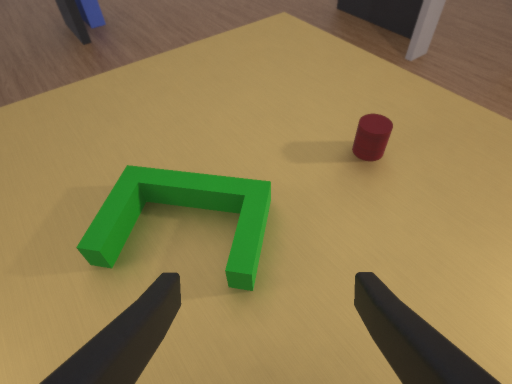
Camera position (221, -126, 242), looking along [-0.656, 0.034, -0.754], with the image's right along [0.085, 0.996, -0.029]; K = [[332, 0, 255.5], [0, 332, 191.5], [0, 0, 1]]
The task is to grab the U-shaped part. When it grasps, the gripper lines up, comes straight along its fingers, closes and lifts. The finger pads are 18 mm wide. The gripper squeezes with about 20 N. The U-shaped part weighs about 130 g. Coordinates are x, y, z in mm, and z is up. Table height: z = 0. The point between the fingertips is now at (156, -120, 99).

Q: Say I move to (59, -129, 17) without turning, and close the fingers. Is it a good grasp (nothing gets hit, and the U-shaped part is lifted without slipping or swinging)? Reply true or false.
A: true

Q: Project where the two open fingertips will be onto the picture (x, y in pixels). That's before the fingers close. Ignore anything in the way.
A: (196, 224) and (291, 223)

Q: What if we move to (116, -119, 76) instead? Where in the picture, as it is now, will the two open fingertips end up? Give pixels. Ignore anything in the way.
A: (194, 243) and (329, 242)

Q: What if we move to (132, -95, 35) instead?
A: (240, 294) and (362, 294)
